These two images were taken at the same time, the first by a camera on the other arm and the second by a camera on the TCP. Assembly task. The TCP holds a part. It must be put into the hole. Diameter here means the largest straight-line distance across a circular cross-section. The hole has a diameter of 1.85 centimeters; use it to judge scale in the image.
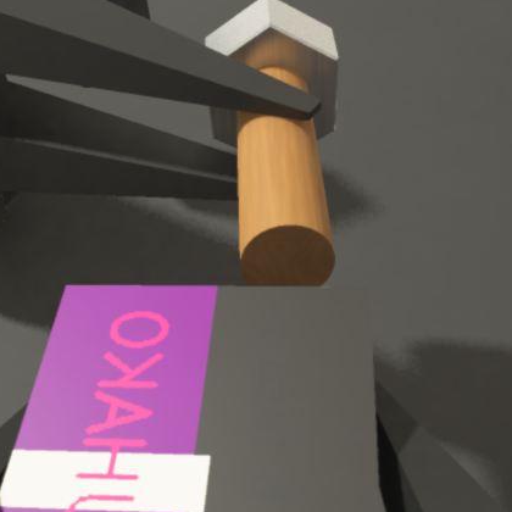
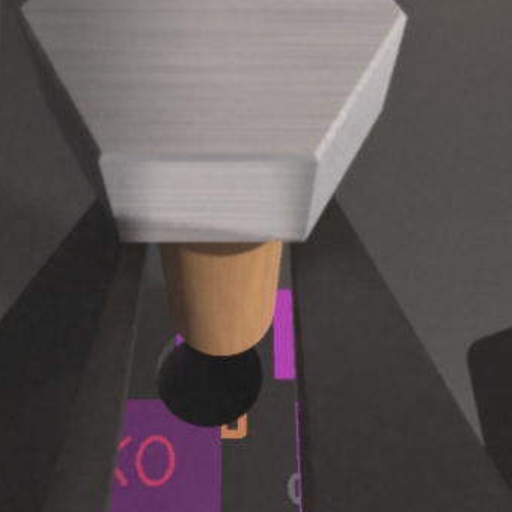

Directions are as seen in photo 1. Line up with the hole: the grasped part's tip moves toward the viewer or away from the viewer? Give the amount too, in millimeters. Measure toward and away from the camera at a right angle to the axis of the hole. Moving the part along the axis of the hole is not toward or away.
1.6 mm away
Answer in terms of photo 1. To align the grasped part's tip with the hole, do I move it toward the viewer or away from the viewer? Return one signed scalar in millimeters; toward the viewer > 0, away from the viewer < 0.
-1.6
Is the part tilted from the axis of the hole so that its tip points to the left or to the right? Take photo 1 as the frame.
Right
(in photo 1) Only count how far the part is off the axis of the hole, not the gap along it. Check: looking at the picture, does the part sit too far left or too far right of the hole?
Too far right
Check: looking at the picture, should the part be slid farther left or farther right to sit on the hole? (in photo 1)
Farther left
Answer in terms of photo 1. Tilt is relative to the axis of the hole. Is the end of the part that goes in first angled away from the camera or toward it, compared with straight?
toward
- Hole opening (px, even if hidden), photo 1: (256, 351)
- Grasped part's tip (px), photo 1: (287, 263)
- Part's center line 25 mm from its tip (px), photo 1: (280, 180)
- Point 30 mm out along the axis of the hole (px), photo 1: (267, 224)
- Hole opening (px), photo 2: (209, 374)
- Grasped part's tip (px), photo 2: (222, 304)
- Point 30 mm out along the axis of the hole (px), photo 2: (217, 295)
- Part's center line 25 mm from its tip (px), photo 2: (220, 238)
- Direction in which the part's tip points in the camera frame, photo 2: [-0.04, 0.52, 0.85]
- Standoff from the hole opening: 18.5 mm
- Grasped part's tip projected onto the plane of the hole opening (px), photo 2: (217, 350)
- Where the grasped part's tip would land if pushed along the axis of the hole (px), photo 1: (283, 346)
